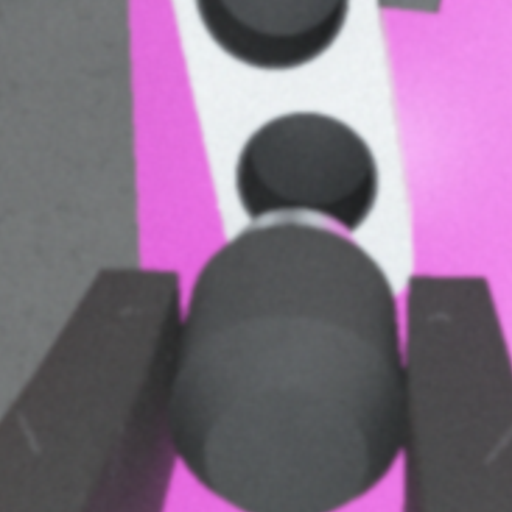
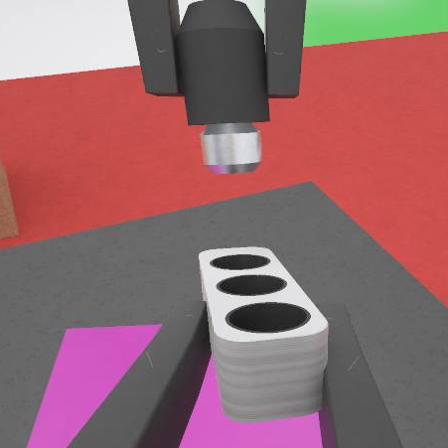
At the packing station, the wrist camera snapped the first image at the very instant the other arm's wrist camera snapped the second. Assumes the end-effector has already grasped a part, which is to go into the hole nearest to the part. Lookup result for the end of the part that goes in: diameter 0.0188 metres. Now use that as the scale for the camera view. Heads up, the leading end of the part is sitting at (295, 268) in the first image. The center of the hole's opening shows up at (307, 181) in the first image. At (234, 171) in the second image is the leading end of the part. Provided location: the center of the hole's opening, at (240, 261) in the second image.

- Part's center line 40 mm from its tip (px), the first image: (287, 439)
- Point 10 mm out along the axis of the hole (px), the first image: (303, 208)
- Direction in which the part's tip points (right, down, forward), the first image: [-0.03, -0.55, 0.83]
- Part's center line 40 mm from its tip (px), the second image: (219, 21)
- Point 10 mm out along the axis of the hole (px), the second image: (238, 232)
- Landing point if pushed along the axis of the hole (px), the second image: (240, 261)
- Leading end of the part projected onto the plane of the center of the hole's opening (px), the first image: (307, 180)
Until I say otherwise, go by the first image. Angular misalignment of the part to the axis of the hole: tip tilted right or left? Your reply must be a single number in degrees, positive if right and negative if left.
-2.2
